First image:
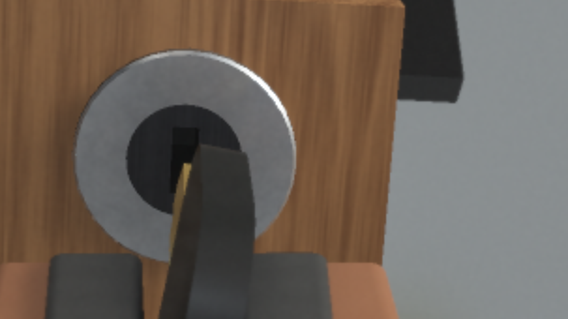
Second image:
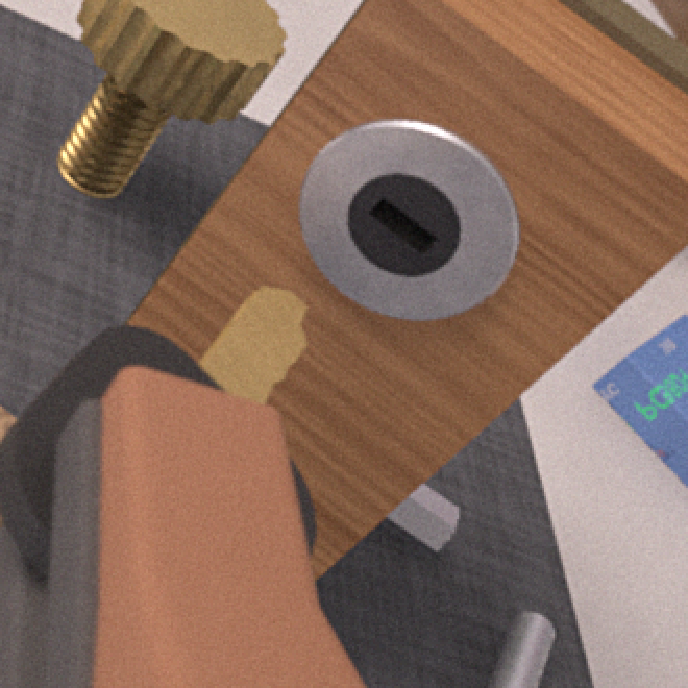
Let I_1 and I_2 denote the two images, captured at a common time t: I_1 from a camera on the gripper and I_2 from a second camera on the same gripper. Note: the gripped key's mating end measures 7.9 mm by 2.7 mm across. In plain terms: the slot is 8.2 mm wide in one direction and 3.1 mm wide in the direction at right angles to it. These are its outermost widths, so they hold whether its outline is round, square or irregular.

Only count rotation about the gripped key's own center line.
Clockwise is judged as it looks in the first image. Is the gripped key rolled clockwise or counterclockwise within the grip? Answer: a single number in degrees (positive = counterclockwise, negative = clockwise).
-12

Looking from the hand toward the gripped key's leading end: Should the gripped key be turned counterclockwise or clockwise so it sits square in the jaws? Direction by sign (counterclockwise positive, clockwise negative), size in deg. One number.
12
